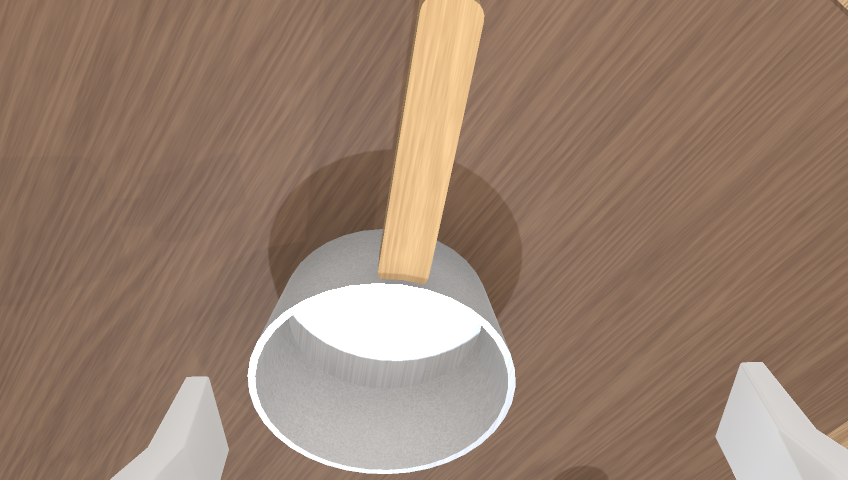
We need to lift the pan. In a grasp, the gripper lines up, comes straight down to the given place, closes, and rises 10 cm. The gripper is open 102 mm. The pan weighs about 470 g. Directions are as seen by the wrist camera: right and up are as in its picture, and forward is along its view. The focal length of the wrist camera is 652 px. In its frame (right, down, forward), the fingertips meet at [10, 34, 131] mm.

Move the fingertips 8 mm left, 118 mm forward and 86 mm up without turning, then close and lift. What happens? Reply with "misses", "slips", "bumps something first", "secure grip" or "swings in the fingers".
swings in the fingers
